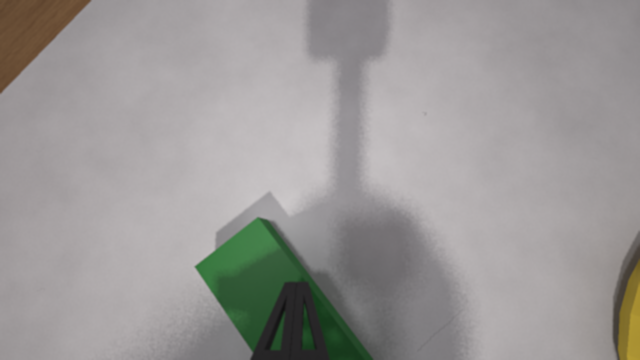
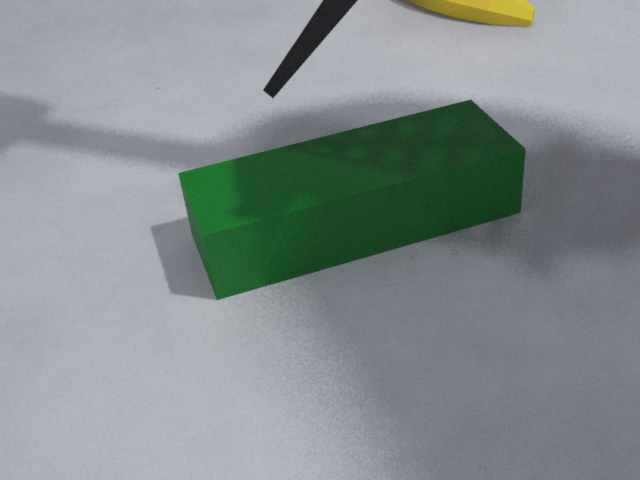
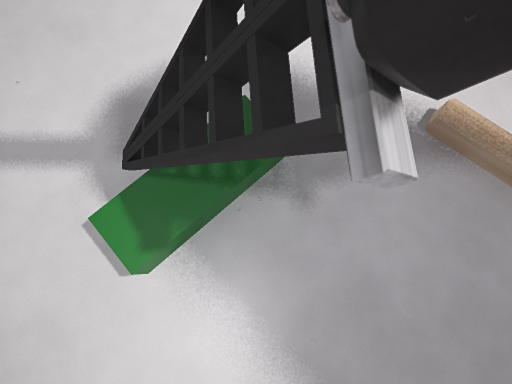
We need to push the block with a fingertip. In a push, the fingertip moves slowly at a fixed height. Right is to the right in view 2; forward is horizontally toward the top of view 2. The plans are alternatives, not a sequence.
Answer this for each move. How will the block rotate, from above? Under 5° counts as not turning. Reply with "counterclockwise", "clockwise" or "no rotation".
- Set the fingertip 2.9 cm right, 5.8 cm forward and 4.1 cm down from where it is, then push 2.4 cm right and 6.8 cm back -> clockwise
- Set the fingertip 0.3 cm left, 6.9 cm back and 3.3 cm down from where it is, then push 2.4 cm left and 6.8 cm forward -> clockwise
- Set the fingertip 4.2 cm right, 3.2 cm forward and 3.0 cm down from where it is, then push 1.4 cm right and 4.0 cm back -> clockwise
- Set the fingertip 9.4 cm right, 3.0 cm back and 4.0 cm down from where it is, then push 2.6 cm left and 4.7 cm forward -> counterclockwise
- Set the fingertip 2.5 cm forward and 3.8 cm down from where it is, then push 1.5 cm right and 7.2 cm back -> counterclockwise
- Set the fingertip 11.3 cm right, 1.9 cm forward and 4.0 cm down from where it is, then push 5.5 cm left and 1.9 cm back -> no rotation
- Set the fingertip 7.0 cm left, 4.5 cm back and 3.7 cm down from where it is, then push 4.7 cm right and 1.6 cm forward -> no rotation
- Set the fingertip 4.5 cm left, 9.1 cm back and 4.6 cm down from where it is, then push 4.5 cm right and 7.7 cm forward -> clockwise
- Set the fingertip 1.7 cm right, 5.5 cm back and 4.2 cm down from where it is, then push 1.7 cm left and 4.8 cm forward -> clockwise
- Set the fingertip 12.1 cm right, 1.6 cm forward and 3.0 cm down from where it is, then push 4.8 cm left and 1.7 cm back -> no rotation
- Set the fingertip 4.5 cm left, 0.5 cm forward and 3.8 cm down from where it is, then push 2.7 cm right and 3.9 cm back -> counterclockwise
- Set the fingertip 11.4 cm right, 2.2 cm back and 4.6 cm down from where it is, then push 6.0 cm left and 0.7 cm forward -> counterclockwise
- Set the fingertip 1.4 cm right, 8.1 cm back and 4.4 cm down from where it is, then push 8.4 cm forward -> clockwise
